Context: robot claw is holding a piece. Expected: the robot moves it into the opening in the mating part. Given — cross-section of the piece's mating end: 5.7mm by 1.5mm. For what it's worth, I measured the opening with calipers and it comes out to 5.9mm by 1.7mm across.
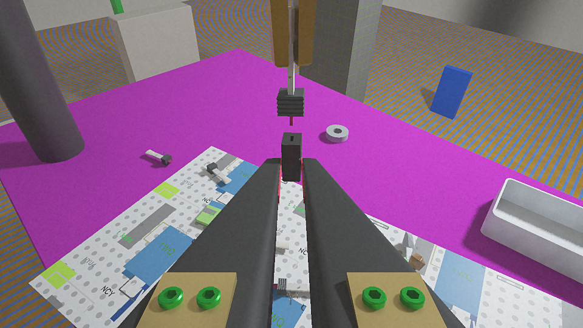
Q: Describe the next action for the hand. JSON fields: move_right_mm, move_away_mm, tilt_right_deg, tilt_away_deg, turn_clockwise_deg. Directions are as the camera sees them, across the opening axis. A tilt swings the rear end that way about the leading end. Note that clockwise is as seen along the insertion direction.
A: {"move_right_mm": 0.0, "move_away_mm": 0.0, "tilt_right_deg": 0, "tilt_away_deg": 0, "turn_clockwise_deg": 0}
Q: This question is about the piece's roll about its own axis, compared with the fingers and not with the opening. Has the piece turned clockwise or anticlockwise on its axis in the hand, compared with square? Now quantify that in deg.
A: Hard to tell from this view: somewhere between 40 degrees clockwise and 3 degrees anticlockwise. A closer look or another angle would help.
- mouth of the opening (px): (291, 138)
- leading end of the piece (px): (291, 123)
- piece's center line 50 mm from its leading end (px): (290, 19)
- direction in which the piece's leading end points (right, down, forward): [0.01, 0.85, 0.52]
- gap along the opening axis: 8.8 mm
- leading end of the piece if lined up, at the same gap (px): (291, 123)
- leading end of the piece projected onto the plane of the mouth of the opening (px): (291, 138)
